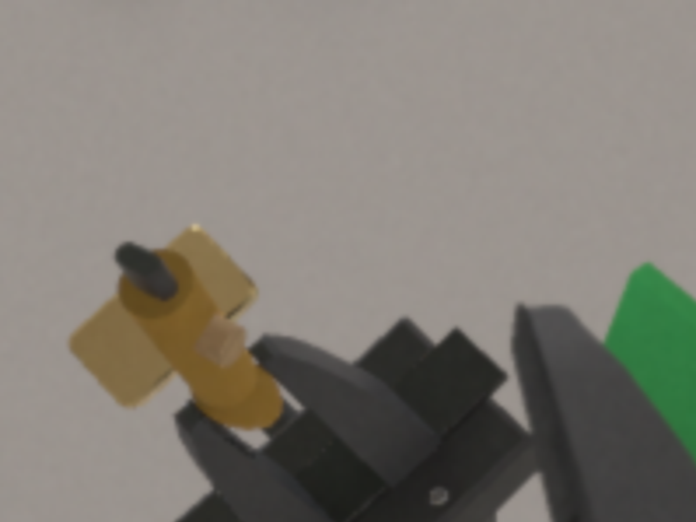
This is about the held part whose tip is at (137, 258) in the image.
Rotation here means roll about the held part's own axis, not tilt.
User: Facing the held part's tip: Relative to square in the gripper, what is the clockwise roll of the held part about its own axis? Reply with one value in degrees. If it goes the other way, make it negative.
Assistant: -20

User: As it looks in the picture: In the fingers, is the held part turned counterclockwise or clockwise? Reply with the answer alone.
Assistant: counterclockwise

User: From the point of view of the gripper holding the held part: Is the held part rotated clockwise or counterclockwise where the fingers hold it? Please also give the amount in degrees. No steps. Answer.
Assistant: 20 degrees clockwise
